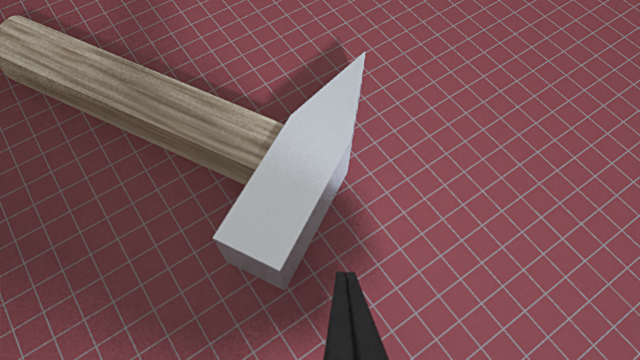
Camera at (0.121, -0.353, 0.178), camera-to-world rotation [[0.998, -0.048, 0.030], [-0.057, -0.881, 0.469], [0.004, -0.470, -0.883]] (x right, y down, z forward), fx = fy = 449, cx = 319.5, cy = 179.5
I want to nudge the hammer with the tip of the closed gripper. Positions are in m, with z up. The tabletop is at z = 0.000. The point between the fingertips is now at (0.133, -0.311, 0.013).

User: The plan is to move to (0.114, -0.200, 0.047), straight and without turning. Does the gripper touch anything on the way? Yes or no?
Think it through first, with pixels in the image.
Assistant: Path of the gripper's tip: (345, 286) to (281, 2)
Height above the table: 0.013 m to 0.047 m
After 0.028 m, a finger hits the hammer at (319, 197).
Answer: Yes

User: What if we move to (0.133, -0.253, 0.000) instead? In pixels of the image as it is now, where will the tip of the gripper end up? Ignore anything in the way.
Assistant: (333, 167)

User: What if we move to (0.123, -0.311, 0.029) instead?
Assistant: (316, 275)

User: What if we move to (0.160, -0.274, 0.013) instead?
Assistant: (403, 193)
